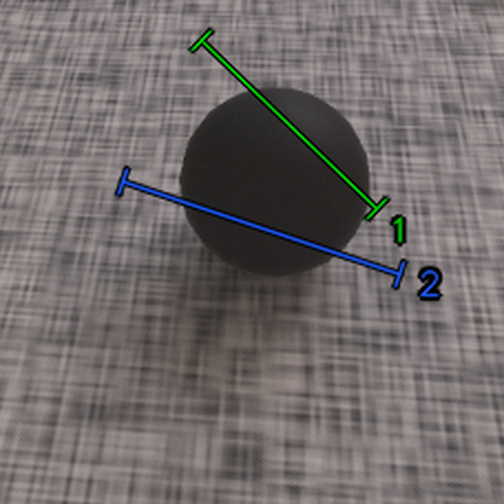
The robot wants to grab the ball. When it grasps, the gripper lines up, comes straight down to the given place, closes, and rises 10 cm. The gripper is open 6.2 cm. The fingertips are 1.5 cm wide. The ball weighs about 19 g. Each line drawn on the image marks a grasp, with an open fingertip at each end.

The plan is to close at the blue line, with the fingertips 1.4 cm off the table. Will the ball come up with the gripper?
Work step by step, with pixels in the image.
Open fingertips: [122, 181] and [399, 274]
Way in: clear.
The fingers overlap it by 2.5 cm from their tips.
Width at the pads: 3.8 cm
Once gripped, the pads press on it head-on.
Weight: about 19 g
Center of mass: [274, 181], 0.9 cm horizontally from the middle of where it's gripped
The pads can hold that.
Answer: Yes
